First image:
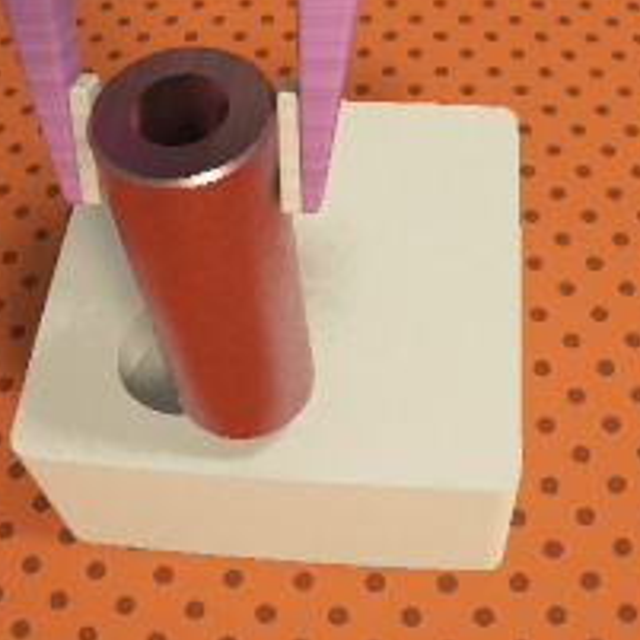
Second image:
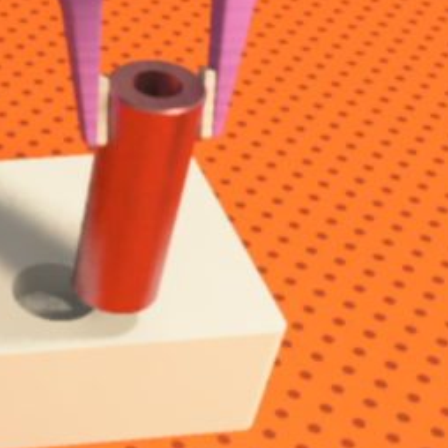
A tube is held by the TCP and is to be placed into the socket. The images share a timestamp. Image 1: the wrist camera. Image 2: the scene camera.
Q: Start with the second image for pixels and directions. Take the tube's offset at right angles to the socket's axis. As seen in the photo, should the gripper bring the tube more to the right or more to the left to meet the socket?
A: It should bring it more to the left.
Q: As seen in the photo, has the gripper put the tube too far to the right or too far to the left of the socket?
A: It has put it too far to the right.
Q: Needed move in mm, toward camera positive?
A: -3.0 mm
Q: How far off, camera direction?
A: 3.0 mm too close to the camera.
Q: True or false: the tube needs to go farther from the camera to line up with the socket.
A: True
